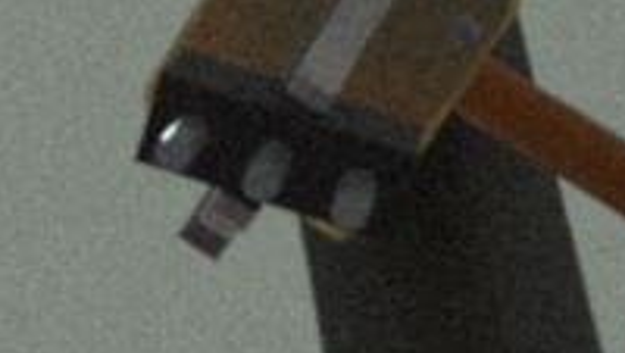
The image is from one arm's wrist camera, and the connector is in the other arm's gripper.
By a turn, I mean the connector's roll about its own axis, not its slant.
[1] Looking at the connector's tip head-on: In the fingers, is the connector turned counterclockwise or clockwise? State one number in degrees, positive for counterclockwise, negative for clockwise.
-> 16
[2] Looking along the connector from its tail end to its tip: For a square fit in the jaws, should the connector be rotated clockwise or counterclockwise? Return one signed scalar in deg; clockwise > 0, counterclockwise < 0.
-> -16
